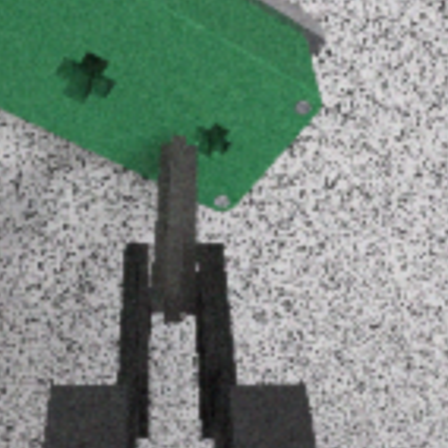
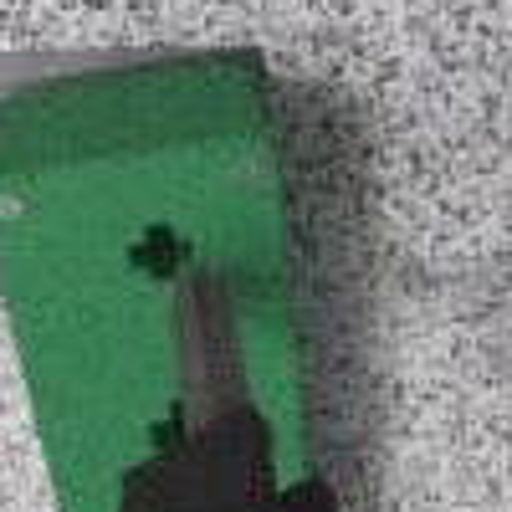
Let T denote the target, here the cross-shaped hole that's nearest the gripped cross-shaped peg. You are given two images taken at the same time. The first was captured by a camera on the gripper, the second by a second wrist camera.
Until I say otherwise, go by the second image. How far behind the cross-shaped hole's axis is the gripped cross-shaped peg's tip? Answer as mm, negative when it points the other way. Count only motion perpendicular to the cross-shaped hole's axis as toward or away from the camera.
7
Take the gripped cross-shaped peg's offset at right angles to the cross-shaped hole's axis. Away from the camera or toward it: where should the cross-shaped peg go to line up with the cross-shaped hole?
Toward it
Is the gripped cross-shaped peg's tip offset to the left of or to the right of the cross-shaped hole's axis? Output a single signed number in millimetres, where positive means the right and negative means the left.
5
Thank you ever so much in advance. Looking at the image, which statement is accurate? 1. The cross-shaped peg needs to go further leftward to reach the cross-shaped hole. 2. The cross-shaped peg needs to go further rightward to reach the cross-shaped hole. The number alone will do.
1
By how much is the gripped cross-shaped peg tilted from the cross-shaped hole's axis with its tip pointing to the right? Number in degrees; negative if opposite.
0
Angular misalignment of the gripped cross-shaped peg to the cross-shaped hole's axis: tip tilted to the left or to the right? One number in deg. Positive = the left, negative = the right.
0
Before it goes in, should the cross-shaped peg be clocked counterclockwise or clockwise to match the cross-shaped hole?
clockwise
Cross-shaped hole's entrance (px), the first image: (211, 141)
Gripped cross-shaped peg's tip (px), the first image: (179, 149)
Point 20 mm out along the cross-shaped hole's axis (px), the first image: (211, 186)
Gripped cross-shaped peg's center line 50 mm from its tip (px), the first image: (173, 278)
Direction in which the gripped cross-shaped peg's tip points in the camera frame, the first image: [0.05, -0.71, 0.70]
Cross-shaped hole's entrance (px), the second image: (162, 254)
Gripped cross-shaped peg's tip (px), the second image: (198, 293)
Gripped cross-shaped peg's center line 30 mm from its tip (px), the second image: (215, 397)
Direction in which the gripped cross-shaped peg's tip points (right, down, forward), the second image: [-0.09, -0.64, 0.76]
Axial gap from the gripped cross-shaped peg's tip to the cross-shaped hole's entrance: 3 mm
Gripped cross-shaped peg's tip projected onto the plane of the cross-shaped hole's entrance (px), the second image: (197, 285)
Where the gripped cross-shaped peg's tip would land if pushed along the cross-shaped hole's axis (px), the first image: (179, 143)
